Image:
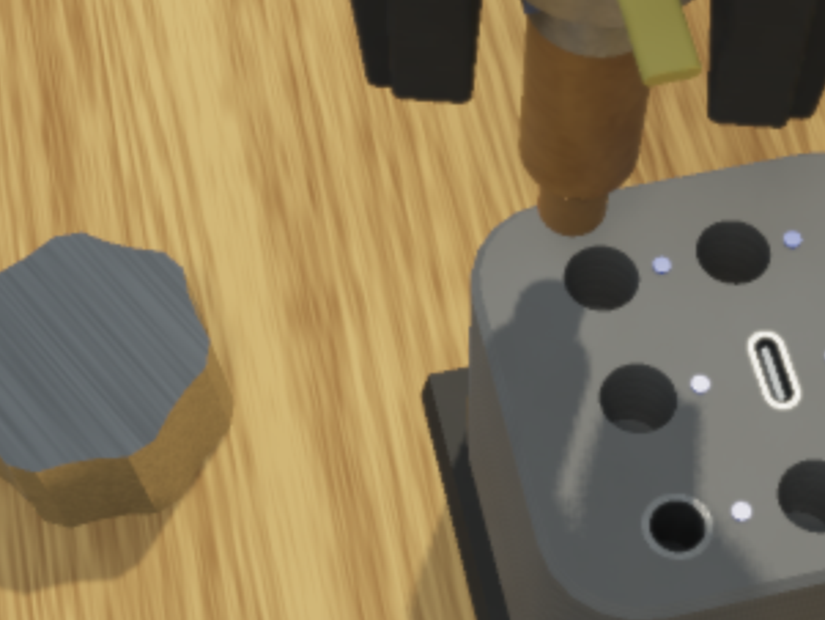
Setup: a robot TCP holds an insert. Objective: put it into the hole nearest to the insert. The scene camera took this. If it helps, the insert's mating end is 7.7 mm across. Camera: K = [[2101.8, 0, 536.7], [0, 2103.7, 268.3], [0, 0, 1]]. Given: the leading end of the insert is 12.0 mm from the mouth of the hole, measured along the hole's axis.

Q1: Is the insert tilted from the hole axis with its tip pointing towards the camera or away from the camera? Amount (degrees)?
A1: 5° away

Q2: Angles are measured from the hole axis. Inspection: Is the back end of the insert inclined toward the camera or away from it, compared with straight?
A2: The back end is inclined 5° toward the camera.

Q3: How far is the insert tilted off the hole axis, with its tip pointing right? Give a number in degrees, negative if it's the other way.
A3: -1

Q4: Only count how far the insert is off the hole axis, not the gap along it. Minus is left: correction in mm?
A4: 4 mm

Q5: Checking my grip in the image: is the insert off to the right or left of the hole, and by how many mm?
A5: Left, 4 mm

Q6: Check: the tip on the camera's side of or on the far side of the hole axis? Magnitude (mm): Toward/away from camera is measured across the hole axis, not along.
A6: 2 mm to the far side

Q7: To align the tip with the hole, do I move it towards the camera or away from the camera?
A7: towards

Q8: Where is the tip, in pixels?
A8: (571, 207)

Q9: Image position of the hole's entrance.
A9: (601, 278)

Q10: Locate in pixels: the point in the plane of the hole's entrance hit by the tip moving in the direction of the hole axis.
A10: (566, 263)
